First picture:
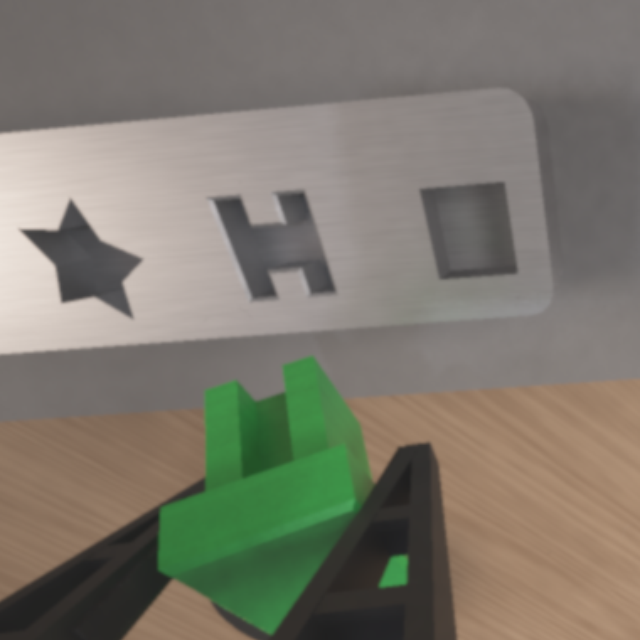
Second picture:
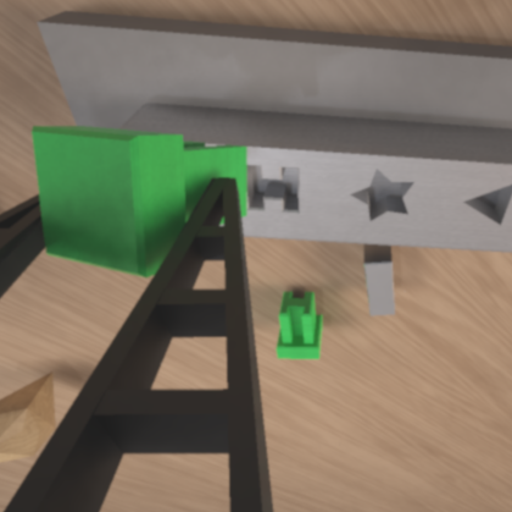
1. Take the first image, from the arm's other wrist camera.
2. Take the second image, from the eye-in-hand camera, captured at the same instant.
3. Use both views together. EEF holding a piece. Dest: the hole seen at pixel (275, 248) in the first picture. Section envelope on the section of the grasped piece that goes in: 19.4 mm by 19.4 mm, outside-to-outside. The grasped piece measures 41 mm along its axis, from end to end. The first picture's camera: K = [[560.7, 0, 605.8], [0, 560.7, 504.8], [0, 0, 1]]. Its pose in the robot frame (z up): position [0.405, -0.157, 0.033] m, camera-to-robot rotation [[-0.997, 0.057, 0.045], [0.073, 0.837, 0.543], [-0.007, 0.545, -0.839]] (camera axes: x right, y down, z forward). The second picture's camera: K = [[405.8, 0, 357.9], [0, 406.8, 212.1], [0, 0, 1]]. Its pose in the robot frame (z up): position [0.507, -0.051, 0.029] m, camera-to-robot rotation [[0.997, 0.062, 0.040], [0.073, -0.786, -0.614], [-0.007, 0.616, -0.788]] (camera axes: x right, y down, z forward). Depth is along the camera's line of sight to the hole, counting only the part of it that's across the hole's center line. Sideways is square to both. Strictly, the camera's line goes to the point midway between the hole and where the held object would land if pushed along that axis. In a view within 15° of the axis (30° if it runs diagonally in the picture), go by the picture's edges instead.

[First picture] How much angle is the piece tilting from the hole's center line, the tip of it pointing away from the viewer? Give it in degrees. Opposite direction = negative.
13
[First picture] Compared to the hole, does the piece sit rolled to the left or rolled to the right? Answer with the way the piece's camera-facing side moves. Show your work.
Across its tip, its midline runs from (244, 419) to (332, 390)
Matched to the hole, that would run from (241, 417) to (334, 393)
So it's rolled about 5° to the left
=> left
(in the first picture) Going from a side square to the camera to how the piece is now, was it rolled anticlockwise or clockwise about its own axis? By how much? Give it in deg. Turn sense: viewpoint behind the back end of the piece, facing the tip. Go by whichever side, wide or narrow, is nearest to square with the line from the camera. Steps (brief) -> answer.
Across its tip, its midline runs from (244, 419) to (332, 390)
Square to the camera, that would run from (236, 406) to (337, 403)
So it's rolled about 24° anticlockwise
=> anticlockwise, 24°
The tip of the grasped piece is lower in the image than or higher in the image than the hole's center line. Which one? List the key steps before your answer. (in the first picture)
Tip at (288, 404), hole at (275, 248)
Gap along the axis ≈ 30.0 mm
Pushed straight in, it lands at (348, 355)
Its miss has a component of 130.0 px toward the bottom of the picture
Scale that way ≈ 5.03 px/mm
Offset = 130.0 / 5.03 = 25.8 mm
=> lower
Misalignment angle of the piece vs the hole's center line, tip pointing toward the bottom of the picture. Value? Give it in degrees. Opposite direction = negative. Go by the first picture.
-29
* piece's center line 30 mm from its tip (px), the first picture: (303, 525)
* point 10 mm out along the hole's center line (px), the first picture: (250, 256)
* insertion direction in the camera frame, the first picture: [0.01, -0.54, 0.84]
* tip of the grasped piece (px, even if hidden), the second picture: (220, 177)
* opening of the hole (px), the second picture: (272, 189)
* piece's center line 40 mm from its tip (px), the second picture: (89, 200)
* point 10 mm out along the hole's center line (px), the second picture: (267, 205)
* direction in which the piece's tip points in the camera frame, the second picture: [0.33, -0.19, 0.92]
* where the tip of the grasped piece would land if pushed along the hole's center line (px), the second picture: (243, 130)
